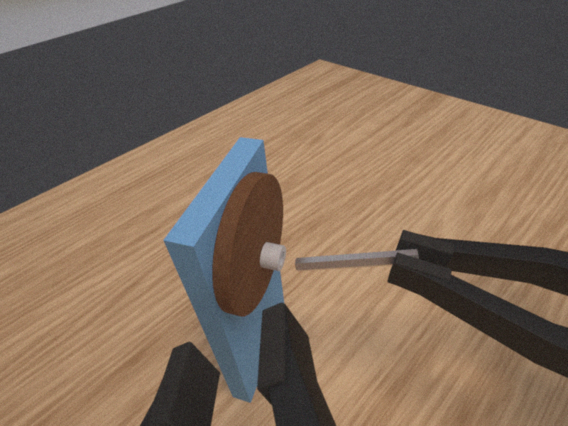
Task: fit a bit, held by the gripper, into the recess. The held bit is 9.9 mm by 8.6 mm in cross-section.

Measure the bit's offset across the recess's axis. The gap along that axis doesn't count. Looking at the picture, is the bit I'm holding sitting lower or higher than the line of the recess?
lower

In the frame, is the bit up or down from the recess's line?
It's down from the line in the frame.

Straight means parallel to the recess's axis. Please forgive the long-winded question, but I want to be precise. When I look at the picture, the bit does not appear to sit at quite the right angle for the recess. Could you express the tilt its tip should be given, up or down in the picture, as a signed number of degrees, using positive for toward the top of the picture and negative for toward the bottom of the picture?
+15°
